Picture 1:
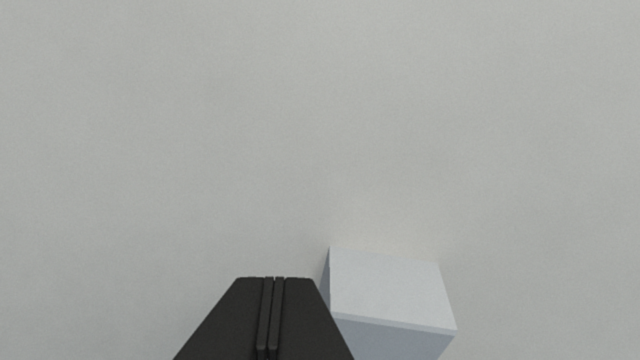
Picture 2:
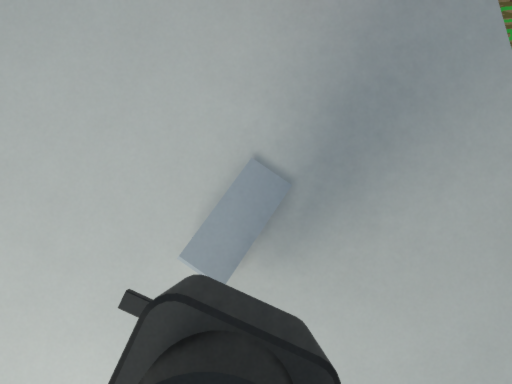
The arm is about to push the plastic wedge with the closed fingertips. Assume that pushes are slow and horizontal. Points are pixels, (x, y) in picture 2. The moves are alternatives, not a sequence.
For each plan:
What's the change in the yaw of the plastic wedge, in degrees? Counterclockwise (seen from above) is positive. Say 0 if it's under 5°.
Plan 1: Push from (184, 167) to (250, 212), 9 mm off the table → -40
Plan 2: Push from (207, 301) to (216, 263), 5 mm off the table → 0
